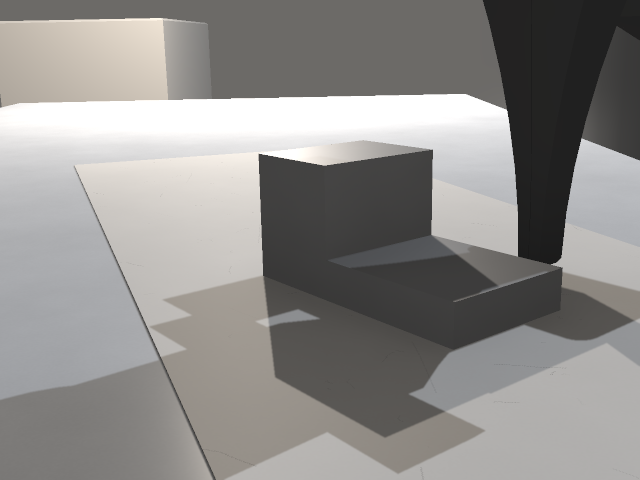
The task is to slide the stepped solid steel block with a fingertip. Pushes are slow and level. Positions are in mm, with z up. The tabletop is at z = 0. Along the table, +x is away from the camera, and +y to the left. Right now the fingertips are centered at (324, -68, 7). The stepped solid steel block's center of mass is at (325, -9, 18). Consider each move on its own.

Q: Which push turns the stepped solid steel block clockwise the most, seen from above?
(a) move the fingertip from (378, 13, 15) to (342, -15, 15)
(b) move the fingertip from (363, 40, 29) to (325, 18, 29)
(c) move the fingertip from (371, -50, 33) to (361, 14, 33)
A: (a)

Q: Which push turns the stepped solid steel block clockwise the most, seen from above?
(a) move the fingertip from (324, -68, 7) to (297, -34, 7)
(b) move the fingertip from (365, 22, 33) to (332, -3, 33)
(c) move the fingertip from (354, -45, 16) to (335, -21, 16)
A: (a)

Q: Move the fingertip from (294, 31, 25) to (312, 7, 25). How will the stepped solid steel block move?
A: It slides along with almost no turn.

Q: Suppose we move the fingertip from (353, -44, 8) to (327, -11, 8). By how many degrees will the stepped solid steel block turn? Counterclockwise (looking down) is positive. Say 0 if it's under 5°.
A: 0

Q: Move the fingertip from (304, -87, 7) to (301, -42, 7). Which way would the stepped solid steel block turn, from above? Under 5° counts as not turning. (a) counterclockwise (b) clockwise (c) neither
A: b

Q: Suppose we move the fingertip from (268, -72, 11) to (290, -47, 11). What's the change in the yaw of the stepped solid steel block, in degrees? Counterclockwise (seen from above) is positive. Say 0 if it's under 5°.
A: 0

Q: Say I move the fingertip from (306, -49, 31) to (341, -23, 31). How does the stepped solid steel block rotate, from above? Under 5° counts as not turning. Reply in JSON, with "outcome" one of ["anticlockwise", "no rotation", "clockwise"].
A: {"outcome": "anticlockwise"}

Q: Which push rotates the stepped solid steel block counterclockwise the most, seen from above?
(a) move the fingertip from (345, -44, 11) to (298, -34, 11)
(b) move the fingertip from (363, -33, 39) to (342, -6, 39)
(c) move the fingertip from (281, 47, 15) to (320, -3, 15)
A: (b)
